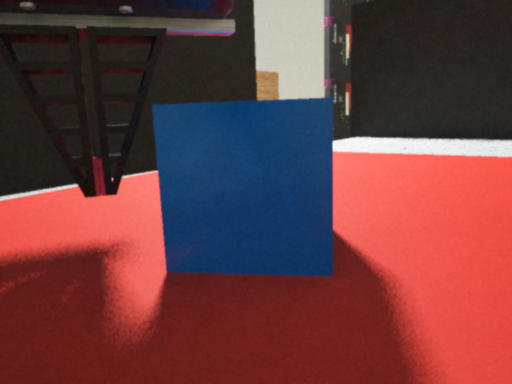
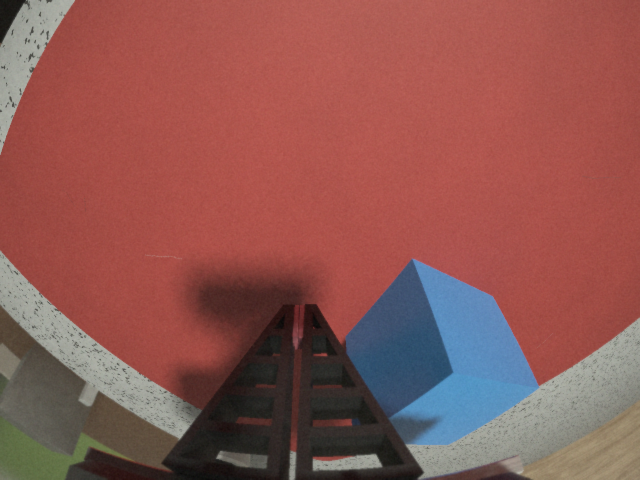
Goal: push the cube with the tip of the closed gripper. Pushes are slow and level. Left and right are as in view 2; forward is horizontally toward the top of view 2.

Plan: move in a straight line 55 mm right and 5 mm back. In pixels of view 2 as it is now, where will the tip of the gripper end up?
[428, 315]

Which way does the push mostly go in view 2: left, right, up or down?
right

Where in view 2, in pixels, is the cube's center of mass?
[435, 363]

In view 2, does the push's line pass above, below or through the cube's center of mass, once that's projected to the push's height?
Above it

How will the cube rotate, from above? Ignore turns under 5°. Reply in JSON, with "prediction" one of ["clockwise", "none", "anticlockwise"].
{"prediction": "clockwise"}

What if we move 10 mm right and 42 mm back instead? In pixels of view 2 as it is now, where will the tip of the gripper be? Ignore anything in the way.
[325, 368]

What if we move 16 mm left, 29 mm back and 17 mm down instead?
[272, 325]

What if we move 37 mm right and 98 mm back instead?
[365, 411]

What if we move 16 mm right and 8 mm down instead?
[339, 297]

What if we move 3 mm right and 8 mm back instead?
[308, 324]

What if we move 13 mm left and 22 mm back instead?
[274, 343]

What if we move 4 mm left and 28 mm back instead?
[295, 351]
